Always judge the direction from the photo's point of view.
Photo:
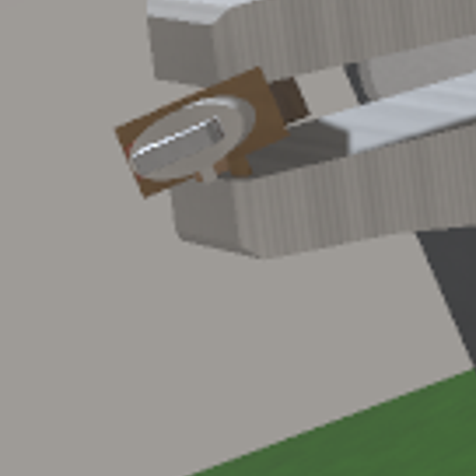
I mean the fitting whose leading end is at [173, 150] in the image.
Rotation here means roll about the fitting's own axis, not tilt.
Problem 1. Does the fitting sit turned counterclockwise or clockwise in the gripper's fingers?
Counterclockwise

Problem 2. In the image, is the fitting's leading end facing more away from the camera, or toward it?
Toward

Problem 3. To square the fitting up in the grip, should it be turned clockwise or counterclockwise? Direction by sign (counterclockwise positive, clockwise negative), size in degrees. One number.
-16
